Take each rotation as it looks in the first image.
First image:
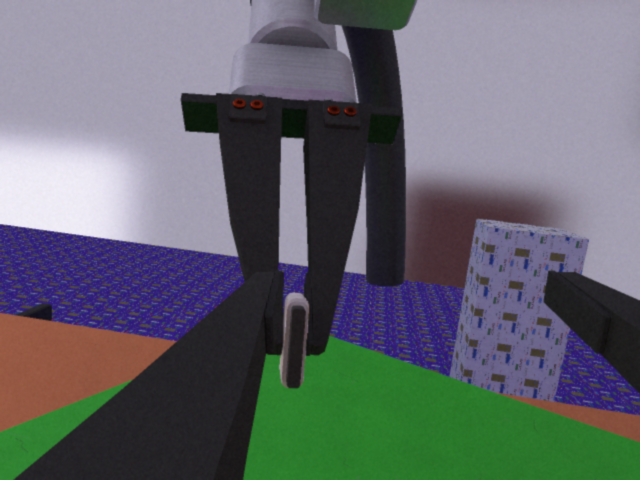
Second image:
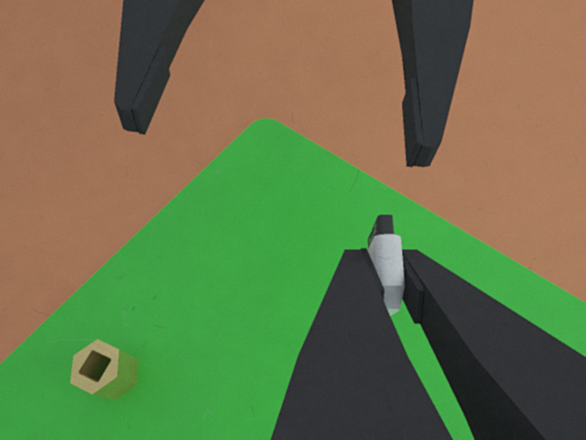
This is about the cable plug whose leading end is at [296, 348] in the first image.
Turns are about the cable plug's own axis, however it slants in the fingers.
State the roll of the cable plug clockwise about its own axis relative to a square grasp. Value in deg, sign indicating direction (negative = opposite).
2
